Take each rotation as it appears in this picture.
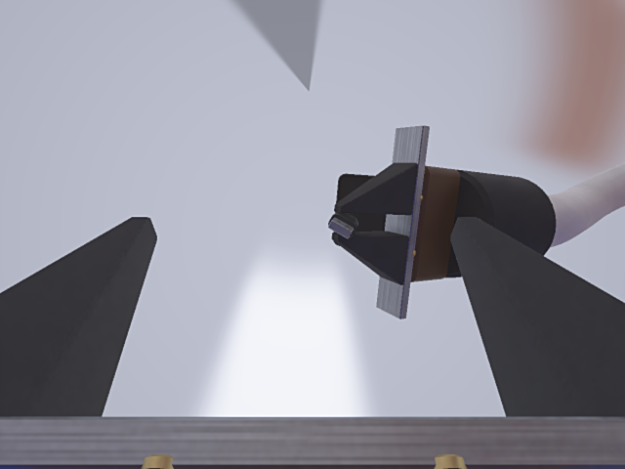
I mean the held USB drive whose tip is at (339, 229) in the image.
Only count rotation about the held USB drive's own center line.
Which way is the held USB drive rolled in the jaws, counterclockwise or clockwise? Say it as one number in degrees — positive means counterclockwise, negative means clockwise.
-24

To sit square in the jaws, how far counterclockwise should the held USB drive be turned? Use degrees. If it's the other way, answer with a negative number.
24
